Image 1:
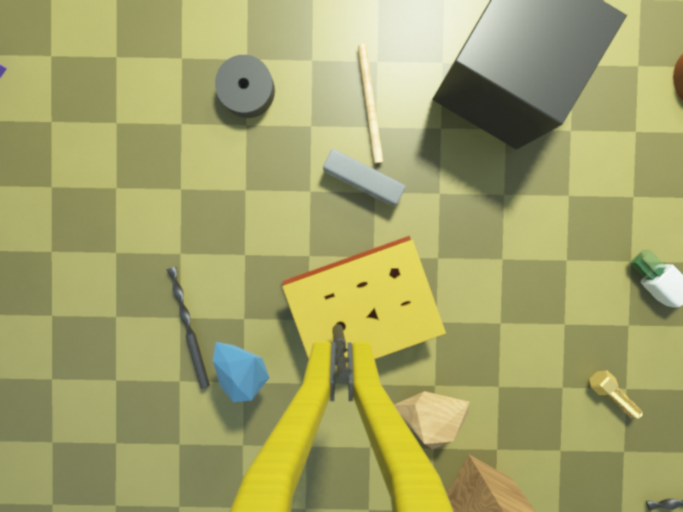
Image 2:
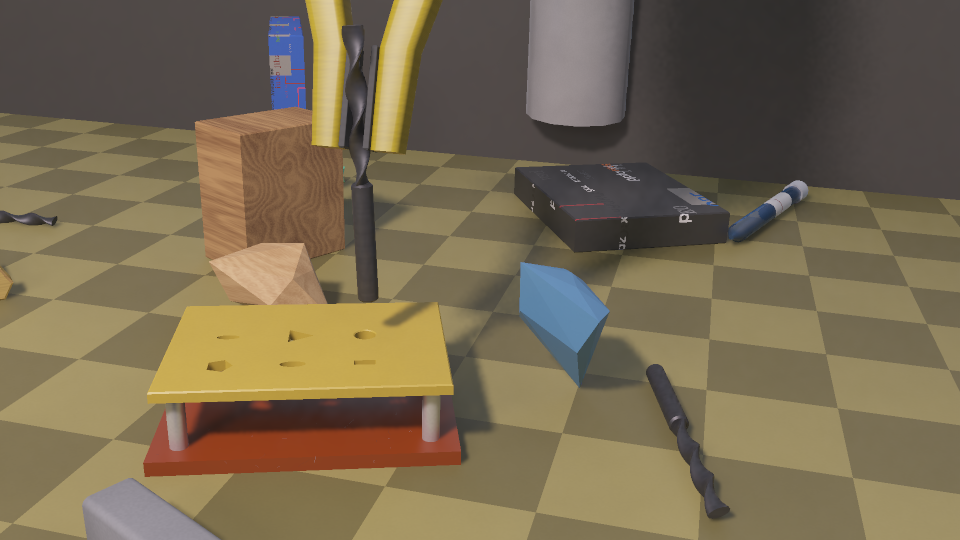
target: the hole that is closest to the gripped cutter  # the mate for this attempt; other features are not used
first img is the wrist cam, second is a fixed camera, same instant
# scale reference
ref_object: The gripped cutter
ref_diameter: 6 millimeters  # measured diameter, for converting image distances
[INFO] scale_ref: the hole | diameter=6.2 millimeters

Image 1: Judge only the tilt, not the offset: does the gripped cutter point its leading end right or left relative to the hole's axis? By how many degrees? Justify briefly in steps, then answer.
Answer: Leading end at (337, 329)
50 mm back along its center line: (341, 354)
If it were straight, that would be at (336, 354)
The difference has a component of 4.9 px right
At about 2.37 px/mm, that's 4.9 / 2.37 = 2.1 mm
Its tail end leans asin(2.1 / 50) = 2° that way, so its leading end points left
So: 2° left

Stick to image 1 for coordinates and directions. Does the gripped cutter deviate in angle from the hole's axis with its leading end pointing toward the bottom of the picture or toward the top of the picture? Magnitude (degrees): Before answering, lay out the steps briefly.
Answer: Leading end at (337, 329)
50 mm back along its center line: (341, 354)
If it were straight, that would be at (336, 354)
The difference has a component of 0.0 px toward the bottom of the picture
At about 2.35 px/mm, that's 0.0 / 2.35 = 0.0 mm
Its tail end leans asin(0.0 / 50) = 0° that way
So: 0°

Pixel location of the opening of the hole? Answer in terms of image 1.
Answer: (340, 326)

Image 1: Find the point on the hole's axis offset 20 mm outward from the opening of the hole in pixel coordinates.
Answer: (340, 334)

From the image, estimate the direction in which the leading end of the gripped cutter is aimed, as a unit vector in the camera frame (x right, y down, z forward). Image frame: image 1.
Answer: [-0.04, -0.03, 1.00]

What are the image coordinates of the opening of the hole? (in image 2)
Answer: (365, 334)

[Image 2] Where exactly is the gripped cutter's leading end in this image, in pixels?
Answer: (368, 299)

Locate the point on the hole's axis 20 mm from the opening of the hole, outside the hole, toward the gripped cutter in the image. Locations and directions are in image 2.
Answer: (364, 271)

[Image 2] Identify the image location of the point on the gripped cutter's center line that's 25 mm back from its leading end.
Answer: (363, 217)

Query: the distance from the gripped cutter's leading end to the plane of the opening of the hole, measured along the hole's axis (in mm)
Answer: 11.8

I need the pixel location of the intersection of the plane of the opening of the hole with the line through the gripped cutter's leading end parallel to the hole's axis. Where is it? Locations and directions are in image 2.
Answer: (369, 336)

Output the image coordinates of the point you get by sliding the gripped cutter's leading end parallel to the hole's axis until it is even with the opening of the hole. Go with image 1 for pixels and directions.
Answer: (337, 325)
